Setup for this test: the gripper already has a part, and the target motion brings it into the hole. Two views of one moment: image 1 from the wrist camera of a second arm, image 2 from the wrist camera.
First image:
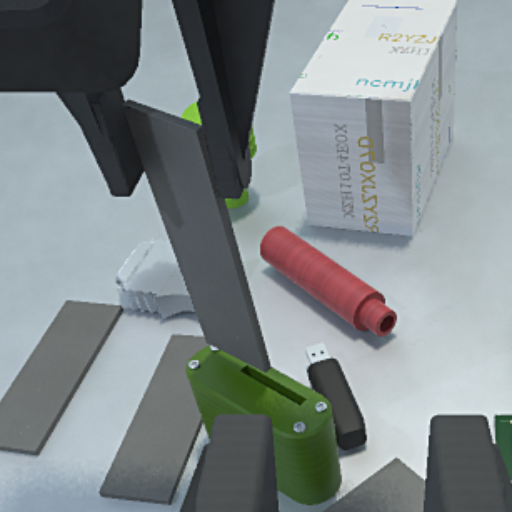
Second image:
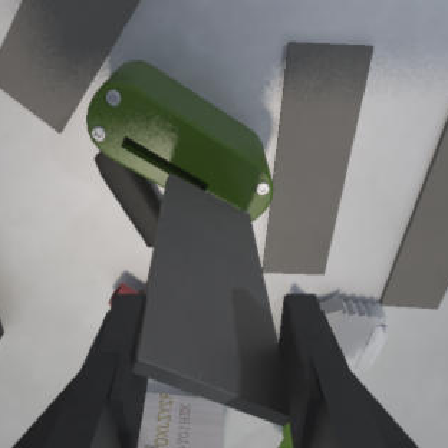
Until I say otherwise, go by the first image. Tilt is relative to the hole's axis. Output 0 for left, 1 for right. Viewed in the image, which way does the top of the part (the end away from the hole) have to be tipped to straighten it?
1
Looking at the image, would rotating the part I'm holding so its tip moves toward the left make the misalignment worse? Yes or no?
No
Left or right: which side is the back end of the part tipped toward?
Left
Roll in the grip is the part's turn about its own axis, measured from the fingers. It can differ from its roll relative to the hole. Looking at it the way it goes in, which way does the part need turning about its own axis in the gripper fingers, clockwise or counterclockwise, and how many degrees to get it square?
28° counterclockwise
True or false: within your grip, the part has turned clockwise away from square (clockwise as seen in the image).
True
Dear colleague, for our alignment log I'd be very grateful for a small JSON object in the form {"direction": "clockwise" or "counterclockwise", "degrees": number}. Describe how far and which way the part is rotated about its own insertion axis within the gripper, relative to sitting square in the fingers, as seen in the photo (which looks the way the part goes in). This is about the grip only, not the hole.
{"direction": "clockwise", "degrees": 28}
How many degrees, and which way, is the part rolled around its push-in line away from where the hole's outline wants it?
2° counterclockwise.
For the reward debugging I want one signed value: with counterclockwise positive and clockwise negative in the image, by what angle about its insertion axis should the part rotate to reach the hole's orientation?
-2°
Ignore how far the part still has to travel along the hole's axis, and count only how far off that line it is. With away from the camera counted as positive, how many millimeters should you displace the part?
-13 mm
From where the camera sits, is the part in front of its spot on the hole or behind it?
behind
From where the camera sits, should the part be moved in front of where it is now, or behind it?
in front
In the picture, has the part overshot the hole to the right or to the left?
It has overshot to the left.
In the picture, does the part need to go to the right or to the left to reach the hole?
It needs to go to the right.
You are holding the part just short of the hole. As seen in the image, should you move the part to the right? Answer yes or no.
Yes
